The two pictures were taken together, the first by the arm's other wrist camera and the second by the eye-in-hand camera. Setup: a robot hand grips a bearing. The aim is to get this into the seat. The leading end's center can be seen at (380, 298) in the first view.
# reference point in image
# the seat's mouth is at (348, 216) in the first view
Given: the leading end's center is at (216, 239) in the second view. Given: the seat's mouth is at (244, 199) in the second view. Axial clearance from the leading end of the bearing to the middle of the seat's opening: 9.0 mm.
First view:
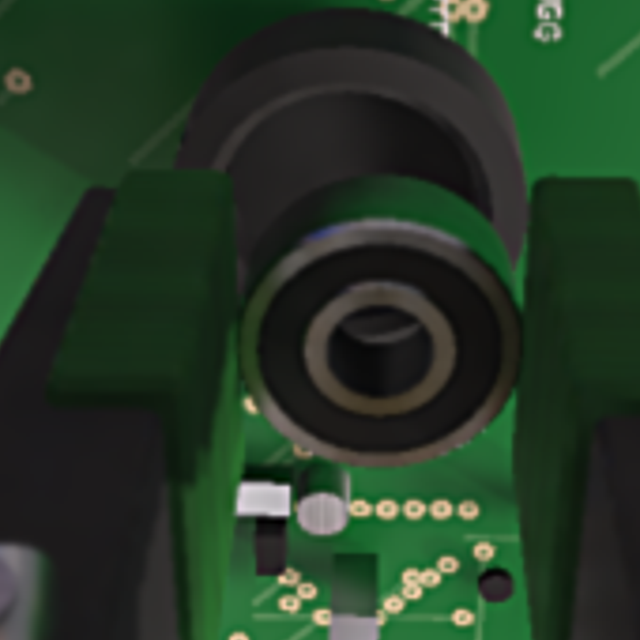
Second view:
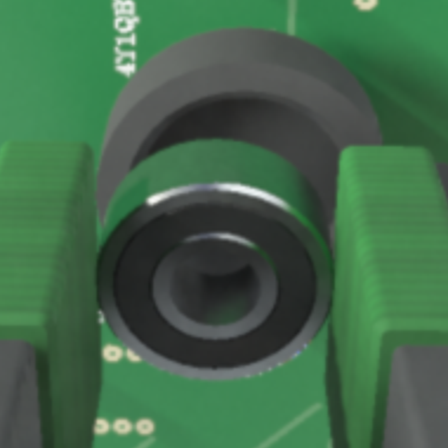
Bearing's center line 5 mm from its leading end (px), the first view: (380, 337)
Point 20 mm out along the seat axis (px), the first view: (339, 375)
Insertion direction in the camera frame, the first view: [-0.02, -0.49, 0.87]
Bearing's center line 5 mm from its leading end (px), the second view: (215, 275)
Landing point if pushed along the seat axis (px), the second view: (217, 185)
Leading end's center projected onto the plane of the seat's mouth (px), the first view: (381, 233)

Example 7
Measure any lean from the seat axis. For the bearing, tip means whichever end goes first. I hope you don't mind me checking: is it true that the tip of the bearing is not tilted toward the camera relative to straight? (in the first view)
Yes

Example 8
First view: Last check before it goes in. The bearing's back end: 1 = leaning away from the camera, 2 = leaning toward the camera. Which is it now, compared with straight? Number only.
2

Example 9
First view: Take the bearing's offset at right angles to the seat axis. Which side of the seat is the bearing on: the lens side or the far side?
the far side
